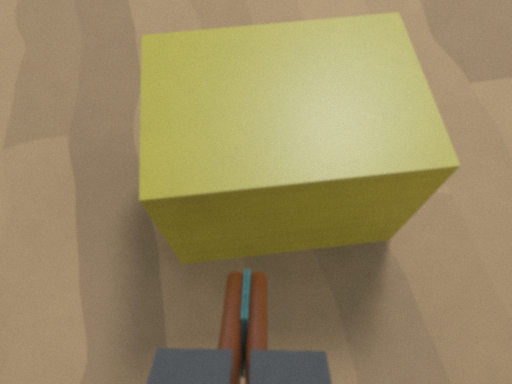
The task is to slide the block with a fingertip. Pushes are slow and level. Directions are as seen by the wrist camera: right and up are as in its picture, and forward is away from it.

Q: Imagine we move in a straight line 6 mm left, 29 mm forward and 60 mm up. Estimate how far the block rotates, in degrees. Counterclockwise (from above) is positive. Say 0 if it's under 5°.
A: -38

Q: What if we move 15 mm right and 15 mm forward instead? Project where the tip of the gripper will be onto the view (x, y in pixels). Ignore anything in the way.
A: [294, 283]

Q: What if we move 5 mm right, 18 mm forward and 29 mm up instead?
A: [264, 191]

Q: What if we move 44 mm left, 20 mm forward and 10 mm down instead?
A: [115, 310]

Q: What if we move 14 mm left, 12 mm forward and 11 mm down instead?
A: [203, 322]
